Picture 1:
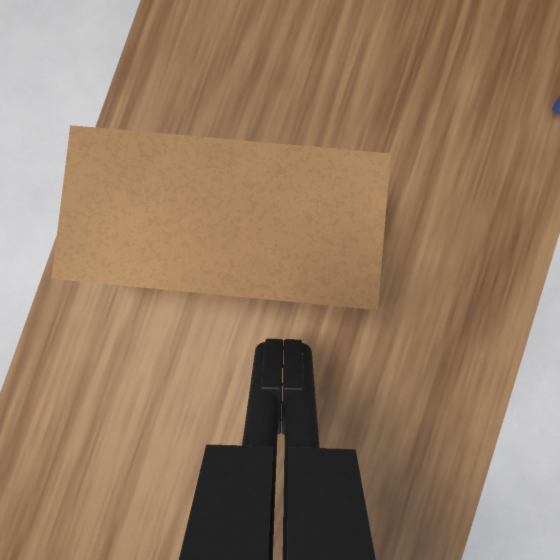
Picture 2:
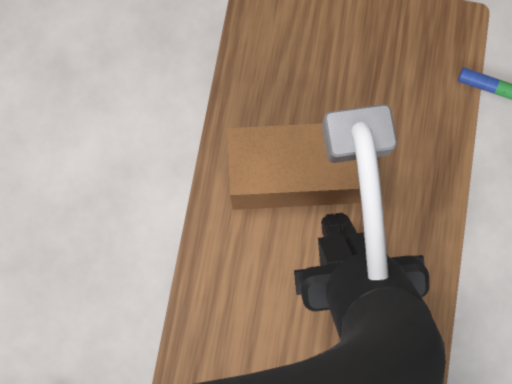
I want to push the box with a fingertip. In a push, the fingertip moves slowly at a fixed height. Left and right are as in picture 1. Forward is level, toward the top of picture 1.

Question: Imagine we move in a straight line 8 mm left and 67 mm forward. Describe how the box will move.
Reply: It slides, and turns counterclockwise by about 25° (seen from above).

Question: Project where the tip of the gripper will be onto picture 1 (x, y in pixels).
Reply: (266, 223)
